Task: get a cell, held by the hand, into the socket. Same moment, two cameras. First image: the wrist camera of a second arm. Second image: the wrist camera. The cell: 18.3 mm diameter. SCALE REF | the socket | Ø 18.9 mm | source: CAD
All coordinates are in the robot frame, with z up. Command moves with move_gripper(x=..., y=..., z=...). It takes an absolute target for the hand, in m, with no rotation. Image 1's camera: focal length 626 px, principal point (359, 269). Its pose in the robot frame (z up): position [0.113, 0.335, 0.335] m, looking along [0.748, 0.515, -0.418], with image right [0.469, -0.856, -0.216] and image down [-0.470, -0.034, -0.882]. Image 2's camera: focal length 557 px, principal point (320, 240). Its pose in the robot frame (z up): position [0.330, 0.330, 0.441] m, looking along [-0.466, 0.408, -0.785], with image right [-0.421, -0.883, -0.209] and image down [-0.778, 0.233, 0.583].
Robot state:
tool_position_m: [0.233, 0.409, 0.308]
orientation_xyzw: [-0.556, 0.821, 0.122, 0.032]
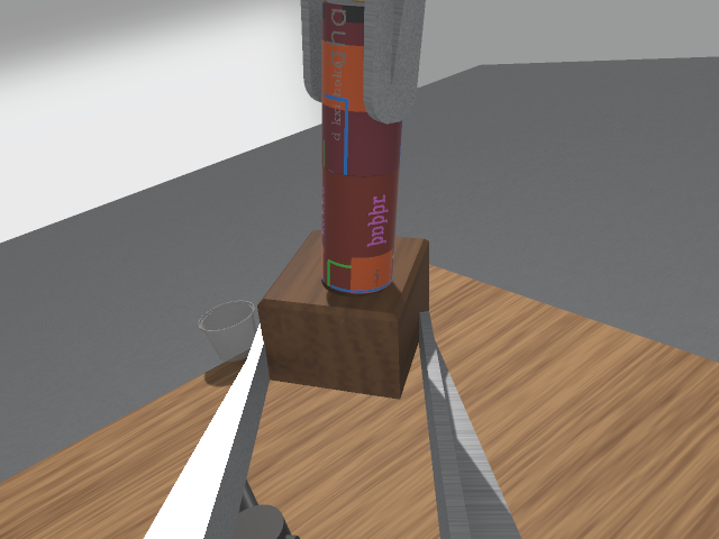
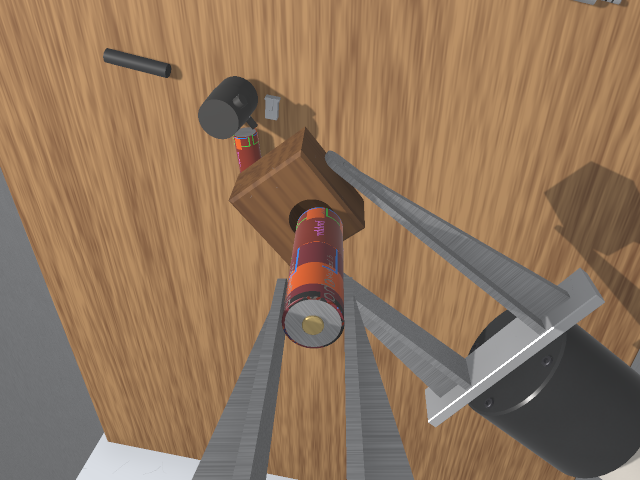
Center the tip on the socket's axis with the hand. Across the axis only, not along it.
move_gripper(x=0.236, y=0.411, z=0.308)
